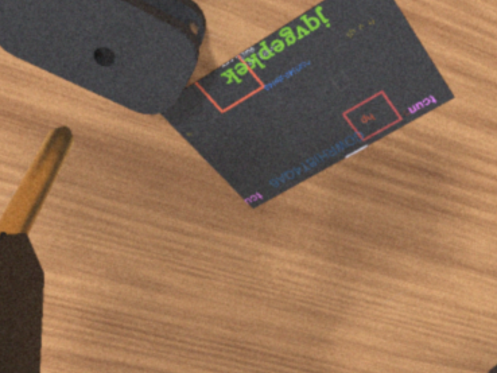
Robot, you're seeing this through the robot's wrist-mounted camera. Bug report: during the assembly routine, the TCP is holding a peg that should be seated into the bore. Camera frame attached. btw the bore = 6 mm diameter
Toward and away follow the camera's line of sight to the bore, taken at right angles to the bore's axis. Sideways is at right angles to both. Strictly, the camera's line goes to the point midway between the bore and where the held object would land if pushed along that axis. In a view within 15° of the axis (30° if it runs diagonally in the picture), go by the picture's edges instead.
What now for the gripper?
It's lined up and straight, so slide it straight in.
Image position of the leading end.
(65,130)
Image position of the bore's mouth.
(104,57)
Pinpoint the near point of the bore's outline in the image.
(108,48)
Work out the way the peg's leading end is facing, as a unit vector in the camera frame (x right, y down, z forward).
[-0.06, -0.58, 0.81]
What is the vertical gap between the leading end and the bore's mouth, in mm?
37.0
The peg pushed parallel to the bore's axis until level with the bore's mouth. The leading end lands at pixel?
(104,57)
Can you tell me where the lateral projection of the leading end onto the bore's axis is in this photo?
(65,130)
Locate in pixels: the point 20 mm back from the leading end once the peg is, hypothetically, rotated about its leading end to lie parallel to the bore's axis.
(36,184)
